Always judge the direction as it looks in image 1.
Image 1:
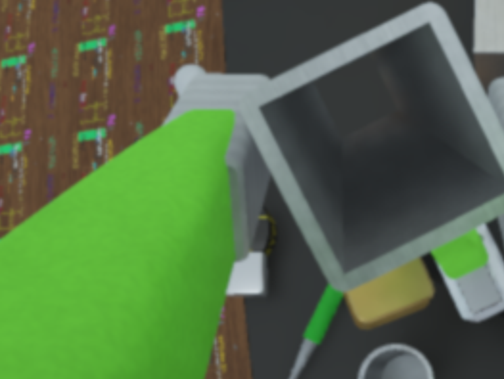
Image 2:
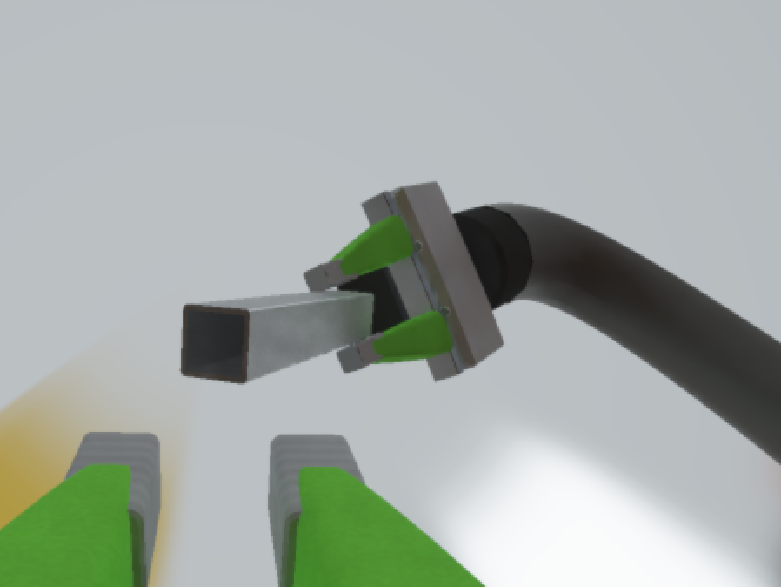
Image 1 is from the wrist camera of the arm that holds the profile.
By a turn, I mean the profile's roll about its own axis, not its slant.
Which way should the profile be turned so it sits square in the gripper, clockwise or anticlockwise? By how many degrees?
clockwise, 27.3°
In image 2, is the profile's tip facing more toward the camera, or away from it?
toward
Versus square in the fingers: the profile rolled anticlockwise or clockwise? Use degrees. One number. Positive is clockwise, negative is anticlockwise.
-27.3
